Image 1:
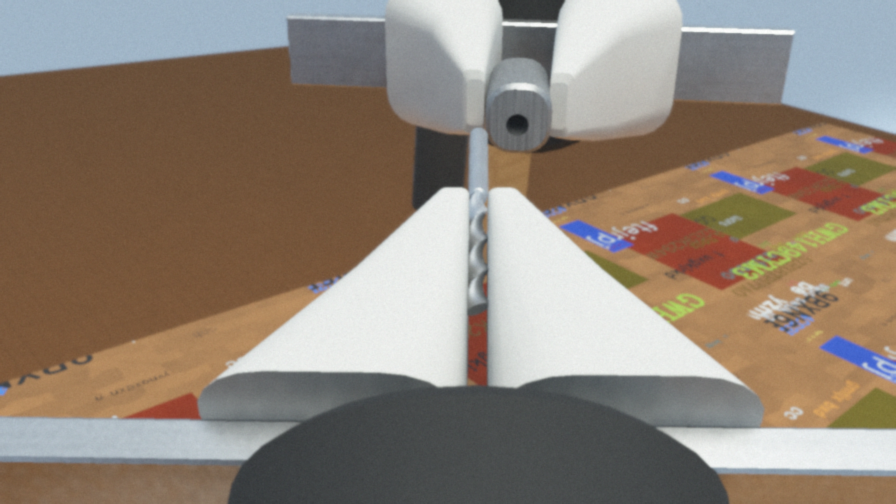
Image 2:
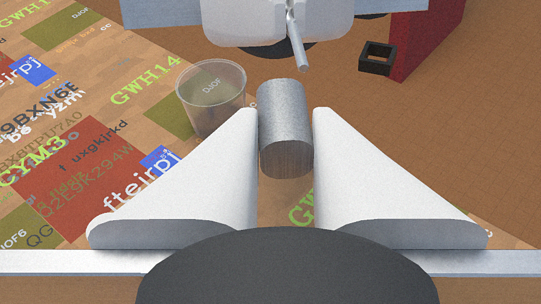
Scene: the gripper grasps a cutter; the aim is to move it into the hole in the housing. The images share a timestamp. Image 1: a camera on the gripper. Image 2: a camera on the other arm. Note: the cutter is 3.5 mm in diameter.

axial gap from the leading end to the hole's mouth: 12 mm
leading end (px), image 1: (478, 135)
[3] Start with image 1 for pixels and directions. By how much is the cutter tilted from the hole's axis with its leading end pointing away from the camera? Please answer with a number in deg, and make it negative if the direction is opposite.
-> -5.9
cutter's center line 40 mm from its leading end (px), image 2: (287, 8)
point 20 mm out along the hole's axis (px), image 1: (517, 157)
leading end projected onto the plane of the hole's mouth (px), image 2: (307, 94)
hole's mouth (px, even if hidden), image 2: (281, 99)
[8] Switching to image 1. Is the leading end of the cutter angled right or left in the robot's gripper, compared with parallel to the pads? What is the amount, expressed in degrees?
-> 0.0°
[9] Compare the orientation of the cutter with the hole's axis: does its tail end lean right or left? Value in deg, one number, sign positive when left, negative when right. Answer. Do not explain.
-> -2.3
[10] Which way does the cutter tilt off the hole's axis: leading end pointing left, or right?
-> left
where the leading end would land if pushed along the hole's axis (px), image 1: (480, 118)
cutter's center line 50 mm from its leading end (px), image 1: (477, 276)
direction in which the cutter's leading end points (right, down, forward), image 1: [0.03, -0.53, 0.85]
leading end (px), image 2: (303, 68)
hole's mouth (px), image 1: (517, 125)
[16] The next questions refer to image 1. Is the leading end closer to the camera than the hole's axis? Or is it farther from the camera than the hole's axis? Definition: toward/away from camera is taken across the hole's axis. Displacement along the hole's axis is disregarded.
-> closer
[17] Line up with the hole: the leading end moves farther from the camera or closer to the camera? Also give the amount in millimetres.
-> farther, 1 mm
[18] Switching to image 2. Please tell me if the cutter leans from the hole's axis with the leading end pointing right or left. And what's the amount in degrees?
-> right, 2.8°
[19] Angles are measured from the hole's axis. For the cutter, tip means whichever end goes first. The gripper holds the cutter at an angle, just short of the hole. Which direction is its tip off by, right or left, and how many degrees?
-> Right, 2.8 degrees
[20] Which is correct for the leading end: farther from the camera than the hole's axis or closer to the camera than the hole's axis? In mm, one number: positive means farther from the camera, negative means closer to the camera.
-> 0
